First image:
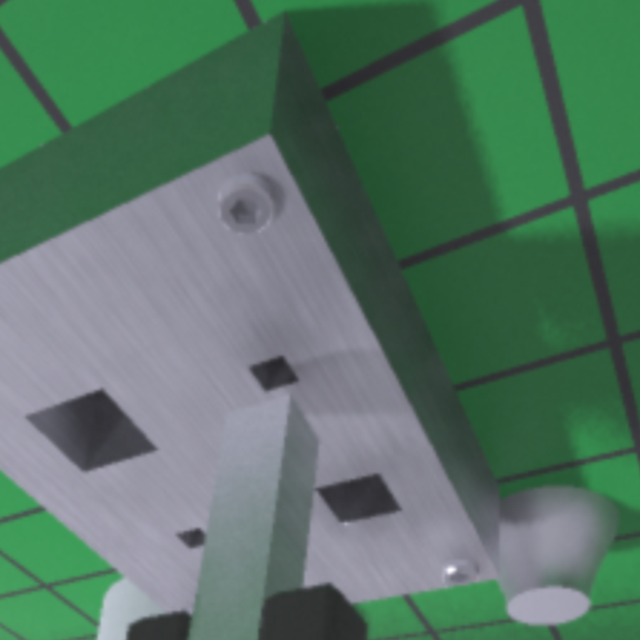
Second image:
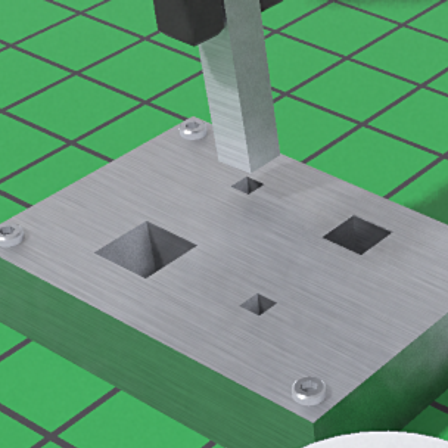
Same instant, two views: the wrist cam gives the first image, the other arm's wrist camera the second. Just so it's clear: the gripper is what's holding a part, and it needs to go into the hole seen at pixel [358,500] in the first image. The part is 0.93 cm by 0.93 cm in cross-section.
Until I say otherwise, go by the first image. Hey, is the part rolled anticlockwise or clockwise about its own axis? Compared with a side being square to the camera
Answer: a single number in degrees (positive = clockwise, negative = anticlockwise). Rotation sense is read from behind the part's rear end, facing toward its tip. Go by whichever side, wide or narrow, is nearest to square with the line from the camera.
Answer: -32

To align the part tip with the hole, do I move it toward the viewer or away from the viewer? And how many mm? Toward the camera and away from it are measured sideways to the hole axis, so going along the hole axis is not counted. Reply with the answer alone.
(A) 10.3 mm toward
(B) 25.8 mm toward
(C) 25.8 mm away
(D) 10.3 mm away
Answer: C

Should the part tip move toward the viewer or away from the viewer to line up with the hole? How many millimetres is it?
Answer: 25.8 mm away
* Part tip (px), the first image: (273, 427)
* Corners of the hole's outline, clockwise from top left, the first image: (314, 489), (378, 473), (401, 511), (340, 524)
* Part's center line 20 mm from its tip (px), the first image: (255, 552)
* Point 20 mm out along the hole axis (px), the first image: (352, 610)
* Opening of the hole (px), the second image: (357, 234)
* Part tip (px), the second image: (249, 157)
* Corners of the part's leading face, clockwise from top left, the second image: (218, 160), (248, 142), (280, 155), (251, 173)
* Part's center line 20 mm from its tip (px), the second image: (235, 65)
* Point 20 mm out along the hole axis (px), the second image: (353, 146)
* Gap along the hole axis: 7.3 mm
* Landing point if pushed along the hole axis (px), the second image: (253, 188)
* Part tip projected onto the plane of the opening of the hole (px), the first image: (277, 383)
